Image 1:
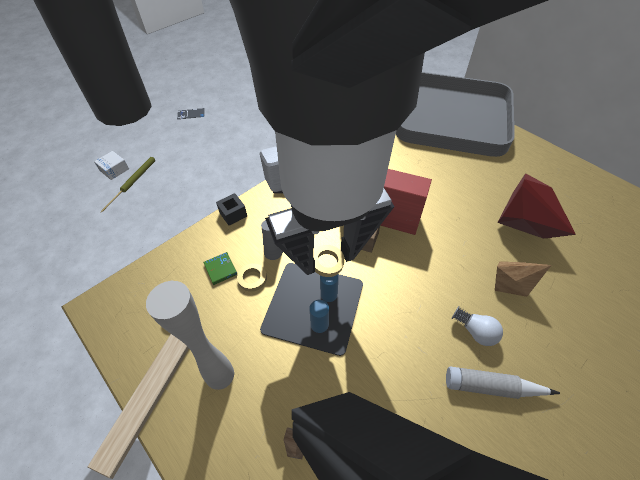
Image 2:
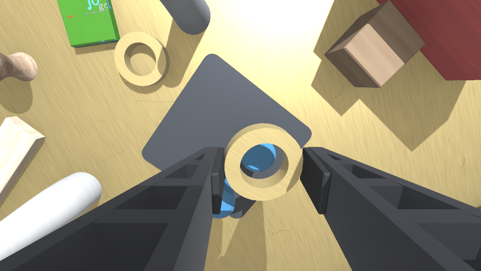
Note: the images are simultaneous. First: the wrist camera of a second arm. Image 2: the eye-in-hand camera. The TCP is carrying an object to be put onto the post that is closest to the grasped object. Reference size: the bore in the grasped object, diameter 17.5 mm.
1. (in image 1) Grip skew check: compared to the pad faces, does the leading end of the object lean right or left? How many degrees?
Unclear from this view: probably between 29 deg left and 3 deg right. A closer look or another angle would help.
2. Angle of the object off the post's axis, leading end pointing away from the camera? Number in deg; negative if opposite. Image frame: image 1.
2
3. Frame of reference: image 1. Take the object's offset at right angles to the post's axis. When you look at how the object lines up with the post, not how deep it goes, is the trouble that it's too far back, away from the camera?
Yes
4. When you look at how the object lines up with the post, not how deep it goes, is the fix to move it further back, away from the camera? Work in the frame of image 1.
No
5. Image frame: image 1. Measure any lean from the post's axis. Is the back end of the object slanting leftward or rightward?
It slants rightward.
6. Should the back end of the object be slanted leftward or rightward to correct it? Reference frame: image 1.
It should be slanted leftward.
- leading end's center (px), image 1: (327, 262)
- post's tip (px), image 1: (329, 275)
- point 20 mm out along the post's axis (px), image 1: (329, 263)
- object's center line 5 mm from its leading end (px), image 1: (327, 259)
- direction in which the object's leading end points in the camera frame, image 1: [-0.10, 0.56, 0.82]
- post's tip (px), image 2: (258, 156)
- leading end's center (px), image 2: (261, 158)
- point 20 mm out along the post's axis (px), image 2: (263, 175)
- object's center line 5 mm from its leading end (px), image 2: (263, 164)
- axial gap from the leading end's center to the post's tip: 14.7 mm
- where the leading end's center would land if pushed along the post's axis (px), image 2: (258, 147)
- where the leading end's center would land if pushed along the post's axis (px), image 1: (327, 271)
